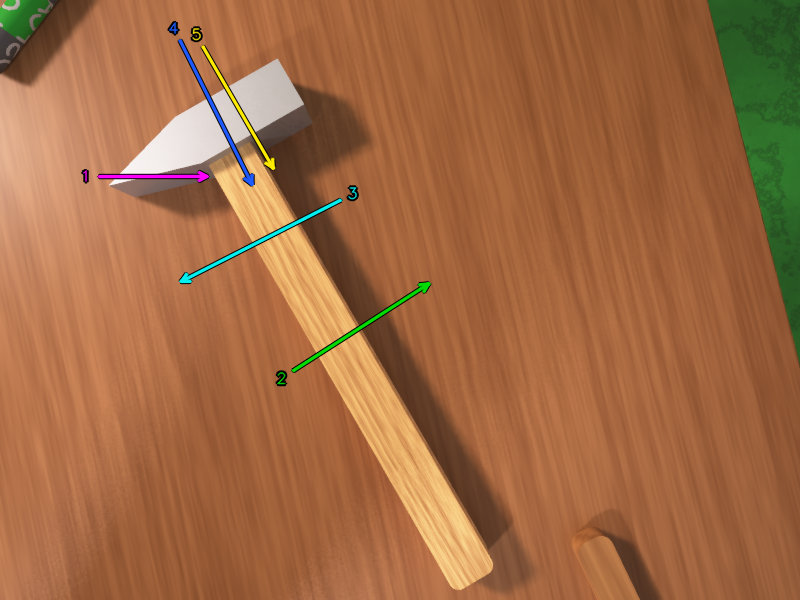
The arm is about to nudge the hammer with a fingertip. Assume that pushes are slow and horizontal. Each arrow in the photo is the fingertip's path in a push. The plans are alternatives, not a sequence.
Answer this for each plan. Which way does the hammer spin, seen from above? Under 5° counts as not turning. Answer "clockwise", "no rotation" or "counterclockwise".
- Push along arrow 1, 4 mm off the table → counterclockwise
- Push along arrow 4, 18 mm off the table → no rotation
